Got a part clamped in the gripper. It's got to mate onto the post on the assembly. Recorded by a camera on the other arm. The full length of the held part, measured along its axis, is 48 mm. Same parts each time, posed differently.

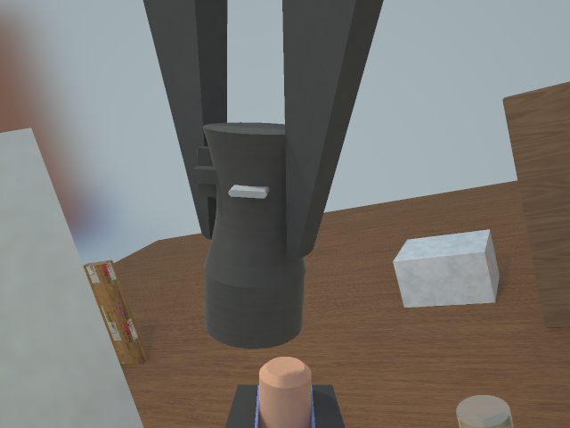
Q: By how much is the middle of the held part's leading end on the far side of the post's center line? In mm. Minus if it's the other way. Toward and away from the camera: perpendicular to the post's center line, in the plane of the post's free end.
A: -10.6

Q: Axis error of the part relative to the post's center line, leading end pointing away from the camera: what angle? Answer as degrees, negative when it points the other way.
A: 1.4

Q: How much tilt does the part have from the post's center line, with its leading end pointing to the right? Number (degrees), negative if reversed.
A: -1.9
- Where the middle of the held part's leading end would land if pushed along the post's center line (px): (254, 389)

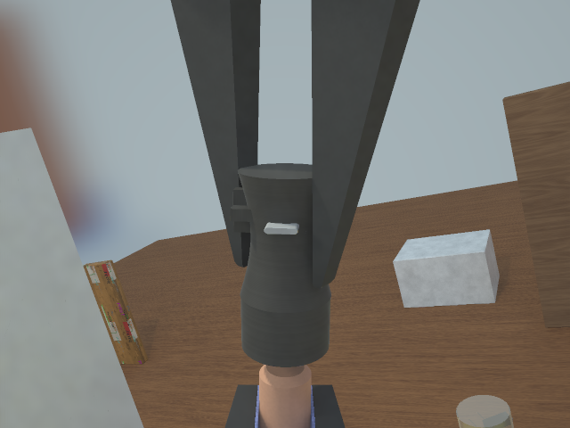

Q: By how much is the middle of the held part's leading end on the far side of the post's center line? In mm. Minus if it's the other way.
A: 0.0

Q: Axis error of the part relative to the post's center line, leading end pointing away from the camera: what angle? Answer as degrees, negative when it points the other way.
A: 0.0

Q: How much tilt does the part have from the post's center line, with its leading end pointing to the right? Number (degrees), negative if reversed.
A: 0.0
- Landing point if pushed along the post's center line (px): (285, 366)

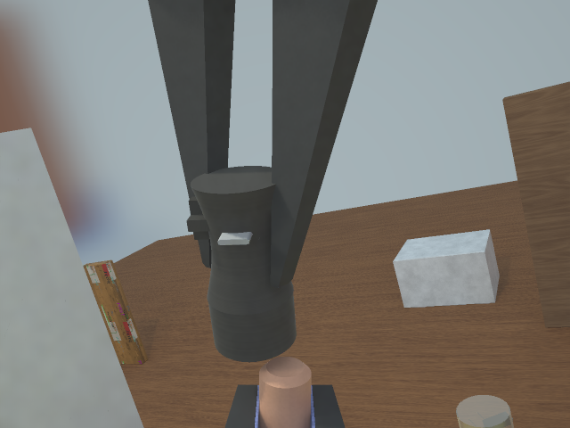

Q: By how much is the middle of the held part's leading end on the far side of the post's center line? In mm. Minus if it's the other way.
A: 8.4

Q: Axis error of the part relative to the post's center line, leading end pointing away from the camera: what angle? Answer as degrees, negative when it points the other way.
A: 6.1

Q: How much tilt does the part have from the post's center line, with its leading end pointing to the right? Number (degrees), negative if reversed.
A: 4.7
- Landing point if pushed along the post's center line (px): (255, 351)

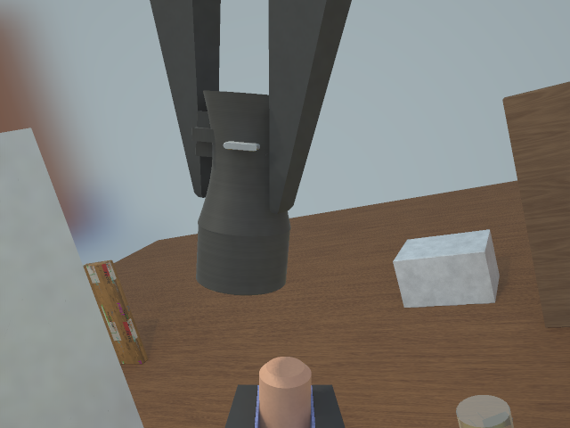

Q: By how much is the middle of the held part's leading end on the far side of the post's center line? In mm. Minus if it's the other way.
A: 1.7

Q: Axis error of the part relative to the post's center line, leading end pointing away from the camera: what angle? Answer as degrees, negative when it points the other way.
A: -2.5

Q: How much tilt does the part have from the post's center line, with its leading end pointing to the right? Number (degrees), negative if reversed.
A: -4.2
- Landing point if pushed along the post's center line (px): (242, 364)

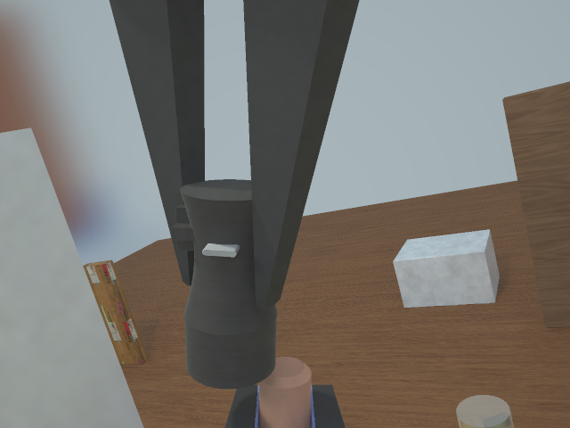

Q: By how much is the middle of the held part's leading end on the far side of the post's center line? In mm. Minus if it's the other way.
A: -2.4

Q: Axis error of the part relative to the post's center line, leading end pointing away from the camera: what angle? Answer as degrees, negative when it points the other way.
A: 0.8

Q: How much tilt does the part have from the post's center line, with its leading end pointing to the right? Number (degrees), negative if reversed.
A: -1.1
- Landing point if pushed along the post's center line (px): (231, 372)

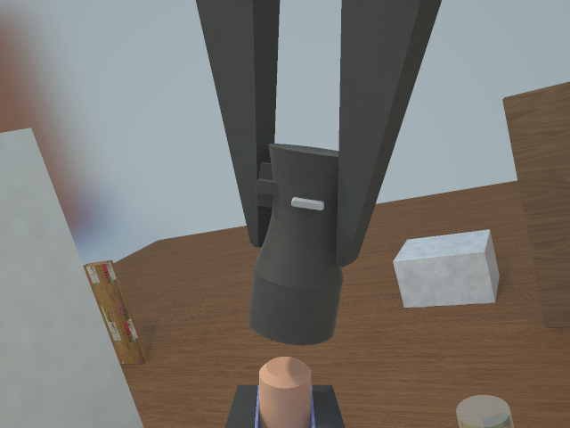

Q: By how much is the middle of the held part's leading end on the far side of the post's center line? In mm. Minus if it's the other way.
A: 1.4

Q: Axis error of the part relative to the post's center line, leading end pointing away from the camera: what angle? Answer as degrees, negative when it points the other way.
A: -2.7

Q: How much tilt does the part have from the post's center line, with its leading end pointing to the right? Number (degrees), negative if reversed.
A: -7.1
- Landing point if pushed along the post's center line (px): (290, 363)

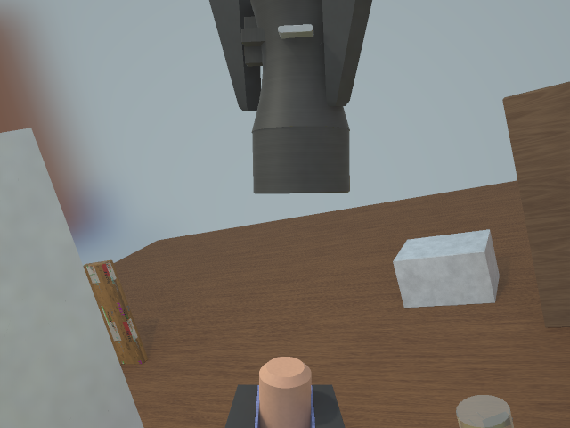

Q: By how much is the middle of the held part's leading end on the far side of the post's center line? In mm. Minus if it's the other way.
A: -1.7

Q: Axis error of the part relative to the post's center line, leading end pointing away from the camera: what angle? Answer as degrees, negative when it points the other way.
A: -11.3

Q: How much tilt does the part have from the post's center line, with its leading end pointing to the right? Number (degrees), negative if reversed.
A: 1.4
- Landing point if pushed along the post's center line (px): (299, 370)

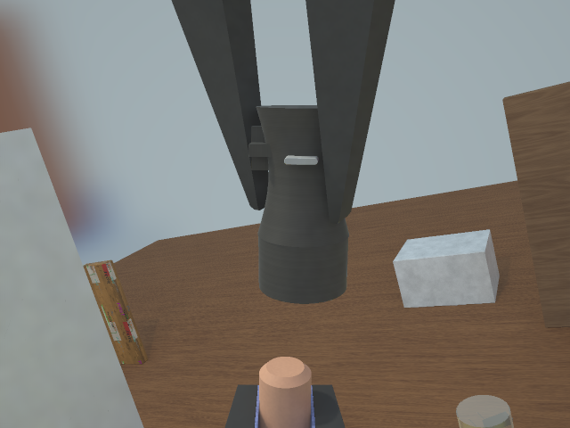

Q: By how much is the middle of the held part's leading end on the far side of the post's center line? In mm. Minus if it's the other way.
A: 3.9

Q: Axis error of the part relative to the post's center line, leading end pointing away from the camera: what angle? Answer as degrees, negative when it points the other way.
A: -0.2

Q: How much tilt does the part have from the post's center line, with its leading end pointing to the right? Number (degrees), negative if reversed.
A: 0.2
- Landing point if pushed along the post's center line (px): (301, 359)
